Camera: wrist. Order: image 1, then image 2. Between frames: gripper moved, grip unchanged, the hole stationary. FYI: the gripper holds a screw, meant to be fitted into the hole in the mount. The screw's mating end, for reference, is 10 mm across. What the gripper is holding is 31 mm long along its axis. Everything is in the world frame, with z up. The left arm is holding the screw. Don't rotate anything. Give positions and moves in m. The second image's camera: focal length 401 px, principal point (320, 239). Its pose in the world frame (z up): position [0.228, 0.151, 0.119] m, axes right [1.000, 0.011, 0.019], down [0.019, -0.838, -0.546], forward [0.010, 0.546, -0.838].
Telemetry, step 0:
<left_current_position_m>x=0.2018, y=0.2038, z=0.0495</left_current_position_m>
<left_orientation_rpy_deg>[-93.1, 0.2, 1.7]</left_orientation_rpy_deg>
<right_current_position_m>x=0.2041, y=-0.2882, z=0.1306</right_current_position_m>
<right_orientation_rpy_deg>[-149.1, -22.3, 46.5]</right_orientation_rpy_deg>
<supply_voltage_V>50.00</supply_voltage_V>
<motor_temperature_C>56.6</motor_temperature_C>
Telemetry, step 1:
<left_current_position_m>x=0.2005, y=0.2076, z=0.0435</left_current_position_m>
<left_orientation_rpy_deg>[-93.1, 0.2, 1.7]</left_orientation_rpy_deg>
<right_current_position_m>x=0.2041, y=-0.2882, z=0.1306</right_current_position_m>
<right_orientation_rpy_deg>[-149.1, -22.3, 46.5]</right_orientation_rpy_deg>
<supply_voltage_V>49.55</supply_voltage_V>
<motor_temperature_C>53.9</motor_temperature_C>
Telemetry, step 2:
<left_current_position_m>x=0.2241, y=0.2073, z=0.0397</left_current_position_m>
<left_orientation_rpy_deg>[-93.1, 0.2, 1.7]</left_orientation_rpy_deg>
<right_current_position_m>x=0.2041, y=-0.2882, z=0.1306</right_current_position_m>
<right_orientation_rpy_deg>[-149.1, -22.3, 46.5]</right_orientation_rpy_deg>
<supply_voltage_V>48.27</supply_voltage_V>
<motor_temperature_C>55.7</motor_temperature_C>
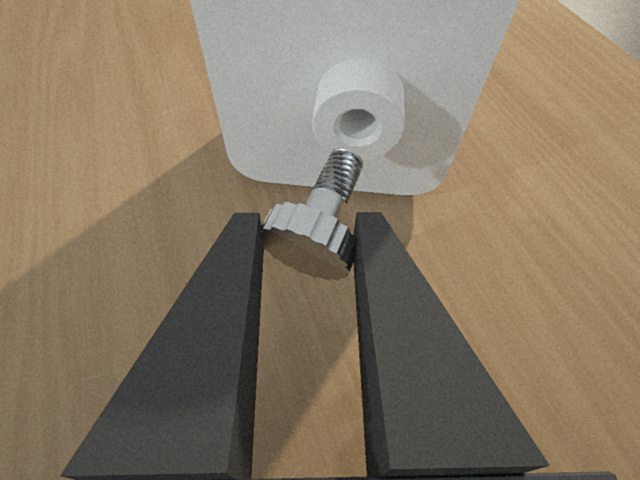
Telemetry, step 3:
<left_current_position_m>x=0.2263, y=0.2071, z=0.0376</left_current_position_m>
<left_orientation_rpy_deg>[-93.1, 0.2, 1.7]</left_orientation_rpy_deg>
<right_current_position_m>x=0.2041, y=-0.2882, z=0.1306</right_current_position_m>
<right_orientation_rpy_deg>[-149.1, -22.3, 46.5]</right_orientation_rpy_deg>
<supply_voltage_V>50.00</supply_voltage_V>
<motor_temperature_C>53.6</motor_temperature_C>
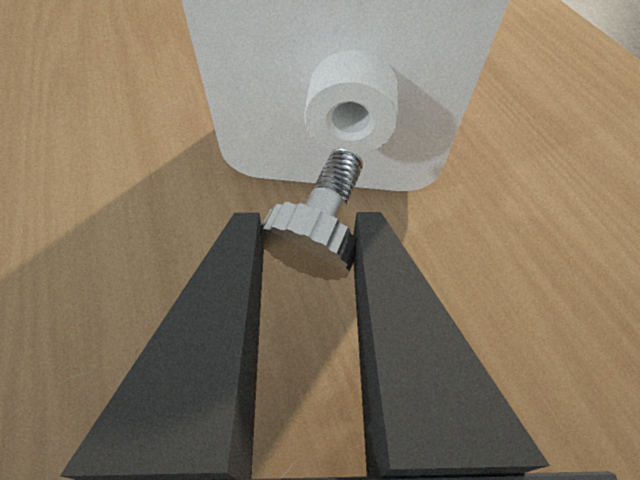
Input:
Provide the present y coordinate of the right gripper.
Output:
-0.2882 m
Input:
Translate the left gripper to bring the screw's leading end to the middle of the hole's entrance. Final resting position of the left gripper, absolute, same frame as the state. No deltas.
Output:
x=0.2270, y=0.2162, z=0.0429
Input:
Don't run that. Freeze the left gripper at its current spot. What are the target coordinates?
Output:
x=0.2263, y=0.2071, z=0.0376
